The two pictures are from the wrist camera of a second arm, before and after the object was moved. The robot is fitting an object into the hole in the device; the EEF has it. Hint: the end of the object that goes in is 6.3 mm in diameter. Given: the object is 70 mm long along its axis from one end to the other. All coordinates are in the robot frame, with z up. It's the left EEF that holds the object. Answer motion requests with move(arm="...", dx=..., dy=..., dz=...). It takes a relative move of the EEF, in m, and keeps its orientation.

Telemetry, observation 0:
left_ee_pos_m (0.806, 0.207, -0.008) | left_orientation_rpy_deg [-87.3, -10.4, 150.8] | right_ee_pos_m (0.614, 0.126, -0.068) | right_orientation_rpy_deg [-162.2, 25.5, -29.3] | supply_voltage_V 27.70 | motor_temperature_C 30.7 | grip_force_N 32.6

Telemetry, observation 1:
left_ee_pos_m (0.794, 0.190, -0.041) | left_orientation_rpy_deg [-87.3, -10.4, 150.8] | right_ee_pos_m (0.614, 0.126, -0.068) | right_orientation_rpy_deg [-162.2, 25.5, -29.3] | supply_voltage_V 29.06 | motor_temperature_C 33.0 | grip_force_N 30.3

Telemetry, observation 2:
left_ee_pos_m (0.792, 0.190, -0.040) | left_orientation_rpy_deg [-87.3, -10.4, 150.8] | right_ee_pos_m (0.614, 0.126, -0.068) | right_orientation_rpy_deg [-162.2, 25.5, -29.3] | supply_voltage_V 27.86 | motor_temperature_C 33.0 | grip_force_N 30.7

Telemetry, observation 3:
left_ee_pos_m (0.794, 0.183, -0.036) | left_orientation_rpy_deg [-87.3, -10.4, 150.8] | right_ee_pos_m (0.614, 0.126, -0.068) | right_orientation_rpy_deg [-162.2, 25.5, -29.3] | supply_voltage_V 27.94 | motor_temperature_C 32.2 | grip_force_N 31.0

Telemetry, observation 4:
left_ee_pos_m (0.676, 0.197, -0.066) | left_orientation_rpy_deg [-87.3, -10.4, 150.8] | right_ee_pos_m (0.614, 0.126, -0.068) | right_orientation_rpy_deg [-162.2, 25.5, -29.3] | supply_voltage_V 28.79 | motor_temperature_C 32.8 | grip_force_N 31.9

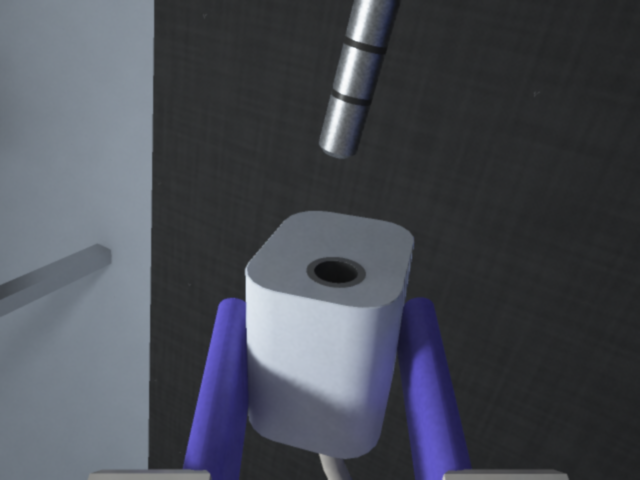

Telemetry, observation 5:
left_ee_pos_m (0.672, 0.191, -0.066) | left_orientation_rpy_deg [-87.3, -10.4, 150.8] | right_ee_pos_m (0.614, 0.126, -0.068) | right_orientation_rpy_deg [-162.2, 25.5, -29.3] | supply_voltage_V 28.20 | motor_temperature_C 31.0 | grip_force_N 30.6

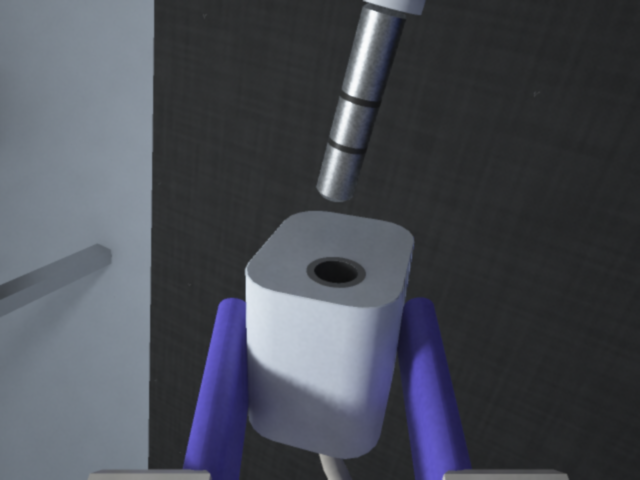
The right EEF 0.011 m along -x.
move(arm="right", dx=-0.011, dy=0.000, dz=0.000)
